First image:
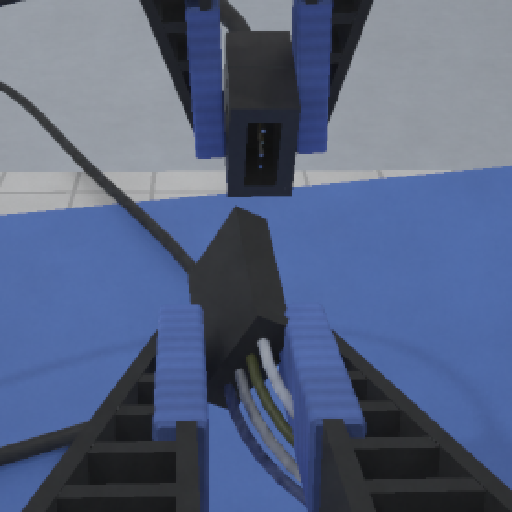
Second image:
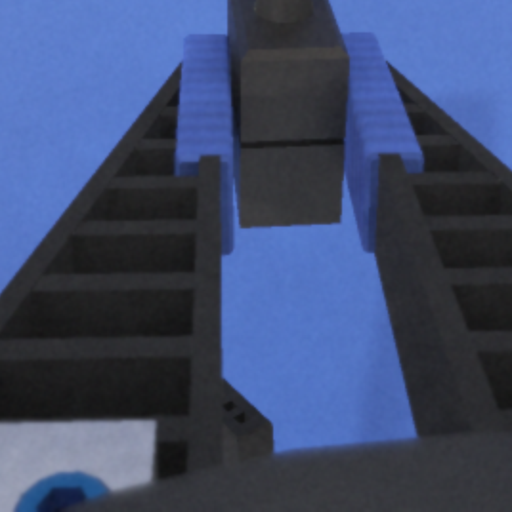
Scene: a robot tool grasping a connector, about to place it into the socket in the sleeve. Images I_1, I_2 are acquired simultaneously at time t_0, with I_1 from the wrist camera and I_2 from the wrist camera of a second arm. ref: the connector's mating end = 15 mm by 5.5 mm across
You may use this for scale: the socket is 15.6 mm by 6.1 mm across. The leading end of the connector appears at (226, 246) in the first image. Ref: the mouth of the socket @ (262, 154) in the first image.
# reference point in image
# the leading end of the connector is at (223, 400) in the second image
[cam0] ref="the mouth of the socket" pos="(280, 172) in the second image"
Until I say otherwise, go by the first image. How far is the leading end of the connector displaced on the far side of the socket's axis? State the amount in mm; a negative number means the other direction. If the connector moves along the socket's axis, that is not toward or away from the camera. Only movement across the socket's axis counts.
-9.4
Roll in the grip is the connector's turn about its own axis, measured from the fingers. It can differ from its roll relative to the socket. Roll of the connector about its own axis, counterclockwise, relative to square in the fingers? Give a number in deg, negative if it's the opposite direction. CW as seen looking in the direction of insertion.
-29
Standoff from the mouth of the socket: 30.3 mm
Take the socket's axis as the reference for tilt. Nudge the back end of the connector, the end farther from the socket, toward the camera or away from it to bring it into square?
Away from it
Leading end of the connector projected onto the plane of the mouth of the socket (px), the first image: (219, 119)
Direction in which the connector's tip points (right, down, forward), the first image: [-0.08, -0.58, 0.81]
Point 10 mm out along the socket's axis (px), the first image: (266, 193)
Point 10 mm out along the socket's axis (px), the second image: (278, 234)
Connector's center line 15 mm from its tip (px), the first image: (236, 310)
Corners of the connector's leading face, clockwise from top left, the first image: (235, 204), (266, 217), (217, 286), (187, 275)
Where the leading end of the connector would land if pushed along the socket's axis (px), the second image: (223, 217)
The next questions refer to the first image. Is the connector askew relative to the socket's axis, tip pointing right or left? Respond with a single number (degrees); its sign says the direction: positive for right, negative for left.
-4
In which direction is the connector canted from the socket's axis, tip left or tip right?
Left
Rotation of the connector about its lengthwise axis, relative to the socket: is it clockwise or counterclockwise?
Clockwise
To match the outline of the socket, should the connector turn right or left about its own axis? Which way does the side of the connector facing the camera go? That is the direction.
Left
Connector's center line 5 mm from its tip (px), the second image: (226, 432)
